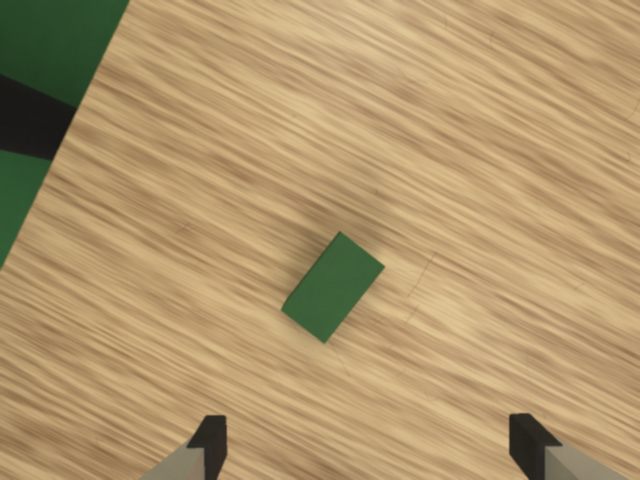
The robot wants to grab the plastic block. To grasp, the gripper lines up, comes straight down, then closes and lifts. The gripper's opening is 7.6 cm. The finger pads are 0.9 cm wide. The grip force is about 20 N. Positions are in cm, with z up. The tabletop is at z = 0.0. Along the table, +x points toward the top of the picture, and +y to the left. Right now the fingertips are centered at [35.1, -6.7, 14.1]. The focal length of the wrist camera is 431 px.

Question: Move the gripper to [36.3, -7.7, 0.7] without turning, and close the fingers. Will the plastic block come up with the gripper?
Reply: No

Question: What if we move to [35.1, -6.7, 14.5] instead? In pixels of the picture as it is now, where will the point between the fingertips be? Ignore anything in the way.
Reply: [368, 442]

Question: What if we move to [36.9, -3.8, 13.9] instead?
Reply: [258, 364]
